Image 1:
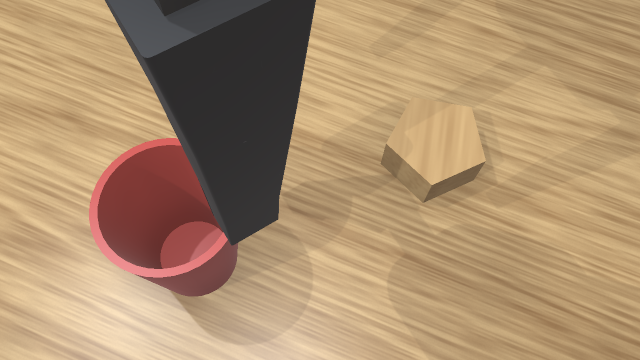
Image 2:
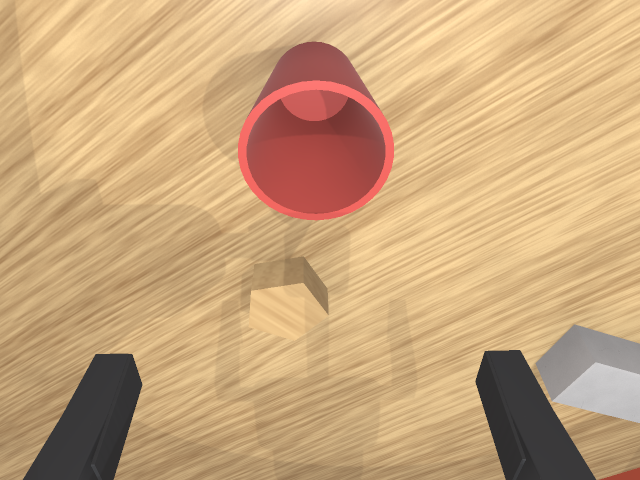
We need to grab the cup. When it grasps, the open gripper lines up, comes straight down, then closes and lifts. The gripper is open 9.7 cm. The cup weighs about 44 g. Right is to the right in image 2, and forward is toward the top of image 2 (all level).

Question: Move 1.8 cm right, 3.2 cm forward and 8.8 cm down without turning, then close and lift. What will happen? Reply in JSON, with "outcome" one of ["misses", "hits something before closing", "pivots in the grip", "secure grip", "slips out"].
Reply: {"outcome": "misses"}

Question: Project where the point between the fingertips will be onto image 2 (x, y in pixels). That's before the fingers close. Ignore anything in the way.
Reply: (354, 126)

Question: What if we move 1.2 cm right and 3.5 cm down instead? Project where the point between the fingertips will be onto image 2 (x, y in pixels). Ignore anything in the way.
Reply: (346, 282)

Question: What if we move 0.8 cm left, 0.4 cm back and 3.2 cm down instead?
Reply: (287, 299)
